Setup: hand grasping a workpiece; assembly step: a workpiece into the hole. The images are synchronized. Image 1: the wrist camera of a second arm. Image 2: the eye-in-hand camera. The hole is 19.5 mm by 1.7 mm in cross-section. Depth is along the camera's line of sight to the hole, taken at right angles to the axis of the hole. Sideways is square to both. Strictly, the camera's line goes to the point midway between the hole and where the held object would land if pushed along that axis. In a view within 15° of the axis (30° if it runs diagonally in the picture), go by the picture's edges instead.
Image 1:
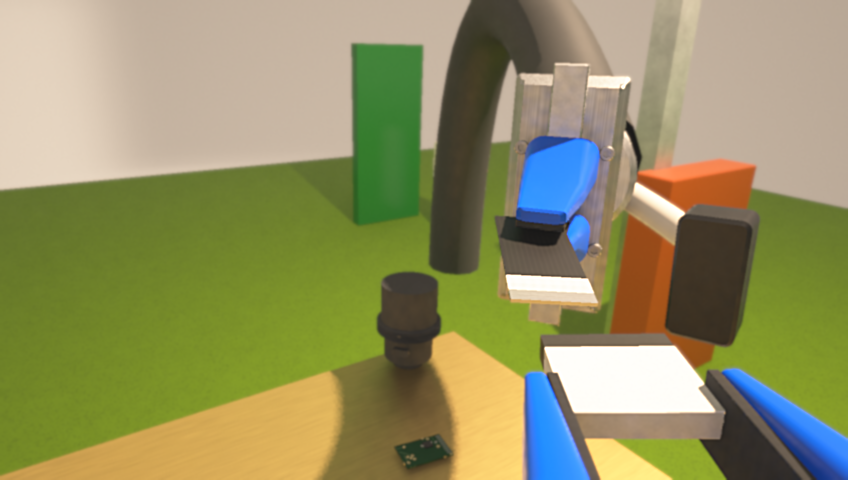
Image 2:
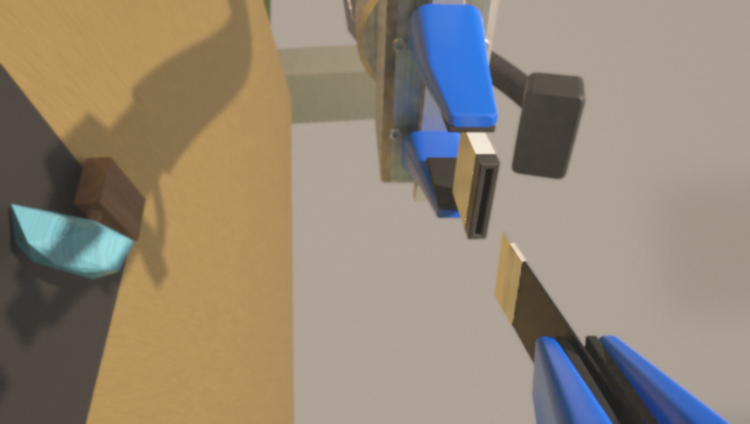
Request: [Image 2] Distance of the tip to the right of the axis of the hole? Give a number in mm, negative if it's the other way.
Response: -2

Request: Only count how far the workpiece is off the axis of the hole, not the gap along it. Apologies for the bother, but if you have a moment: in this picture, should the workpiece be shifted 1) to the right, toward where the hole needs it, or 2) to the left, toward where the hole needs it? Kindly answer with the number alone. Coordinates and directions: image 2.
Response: 1

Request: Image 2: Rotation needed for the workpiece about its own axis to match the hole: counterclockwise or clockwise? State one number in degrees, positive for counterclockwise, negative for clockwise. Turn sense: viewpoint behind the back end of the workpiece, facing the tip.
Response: -4.0

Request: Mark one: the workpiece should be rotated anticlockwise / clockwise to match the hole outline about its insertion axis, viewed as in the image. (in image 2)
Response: clockwise

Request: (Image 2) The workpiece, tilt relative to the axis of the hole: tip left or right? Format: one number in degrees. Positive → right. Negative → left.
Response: -7.6

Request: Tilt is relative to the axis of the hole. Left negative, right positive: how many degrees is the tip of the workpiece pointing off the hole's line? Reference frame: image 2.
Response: -7.6°

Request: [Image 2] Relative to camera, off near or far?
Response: Far

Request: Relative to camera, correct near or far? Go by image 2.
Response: Near
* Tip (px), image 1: (554, 302)
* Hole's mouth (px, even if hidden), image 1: (600, 344)
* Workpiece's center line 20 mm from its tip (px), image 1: (539, 257)
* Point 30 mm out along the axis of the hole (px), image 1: (566, 281)
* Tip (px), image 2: (500, 264)
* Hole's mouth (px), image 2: (483, 203)
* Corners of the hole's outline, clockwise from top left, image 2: (486, 169), (493, 169), (481, 235), (474, 235)
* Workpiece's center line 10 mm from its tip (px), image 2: (518, 295)
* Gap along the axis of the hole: 17 mm
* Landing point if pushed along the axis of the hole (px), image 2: (483, 221)
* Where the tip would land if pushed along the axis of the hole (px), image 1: (571, 341)

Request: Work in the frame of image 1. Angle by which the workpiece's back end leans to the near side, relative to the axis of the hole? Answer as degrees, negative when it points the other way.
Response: +7.2
